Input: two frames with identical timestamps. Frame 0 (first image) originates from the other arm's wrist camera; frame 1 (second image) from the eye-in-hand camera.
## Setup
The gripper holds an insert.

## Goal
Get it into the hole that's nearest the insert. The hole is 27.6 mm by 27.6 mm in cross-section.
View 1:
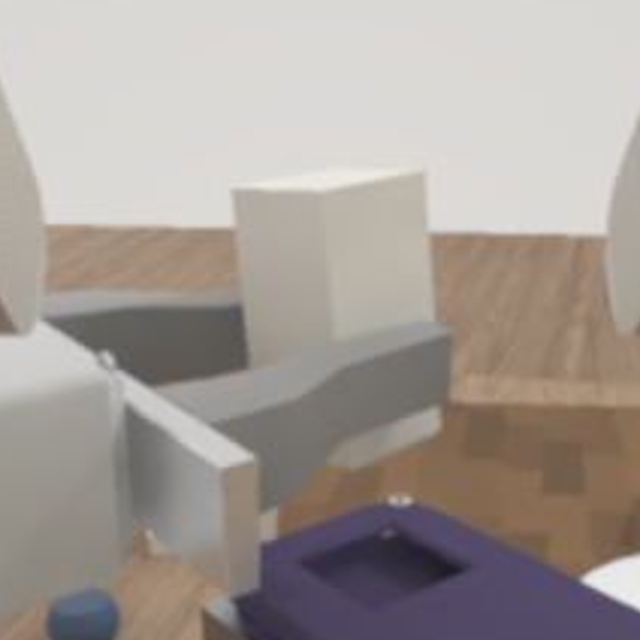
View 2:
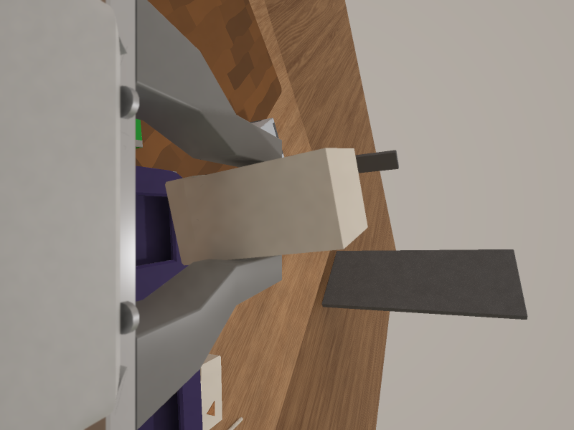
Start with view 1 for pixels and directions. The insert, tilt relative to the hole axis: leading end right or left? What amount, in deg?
right, 3.0 degrees

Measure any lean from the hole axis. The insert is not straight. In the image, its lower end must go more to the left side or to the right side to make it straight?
left

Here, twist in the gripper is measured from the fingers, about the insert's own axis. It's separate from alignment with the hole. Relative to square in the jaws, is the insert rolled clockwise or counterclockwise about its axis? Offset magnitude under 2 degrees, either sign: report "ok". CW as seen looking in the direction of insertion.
counterclockwise

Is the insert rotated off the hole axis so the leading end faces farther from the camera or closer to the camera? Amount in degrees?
closer, 3.4 degrees

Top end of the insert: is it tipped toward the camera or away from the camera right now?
away

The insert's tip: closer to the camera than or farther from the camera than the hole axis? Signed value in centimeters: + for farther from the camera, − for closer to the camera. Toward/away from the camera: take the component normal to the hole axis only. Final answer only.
0.0

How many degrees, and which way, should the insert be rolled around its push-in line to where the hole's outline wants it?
8.5° clockwise.

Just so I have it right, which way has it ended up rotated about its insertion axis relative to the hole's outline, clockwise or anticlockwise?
Anticlockwise
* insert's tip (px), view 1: [350, 440]
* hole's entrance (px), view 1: [382, 562]
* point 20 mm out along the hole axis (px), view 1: [380, 478]
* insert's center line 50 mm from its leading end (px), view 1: [330, 203]
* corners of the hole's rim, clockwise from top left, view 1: [294, 558], [390, 522], [471, 565], [372, 608]
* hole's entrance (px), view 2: [149, 229]
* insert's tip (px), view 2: [198, 217]
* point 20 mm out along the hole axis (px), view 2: [188, 227]
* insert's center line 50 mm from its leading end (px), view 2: [333, 195]
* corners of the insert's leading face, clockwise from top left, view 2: [164, 184], [212, 178], [226, 244], [181, 263]
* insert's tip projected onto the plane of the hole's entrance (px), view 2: [138, 221]
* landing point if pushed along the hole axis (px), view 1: [353, 563]
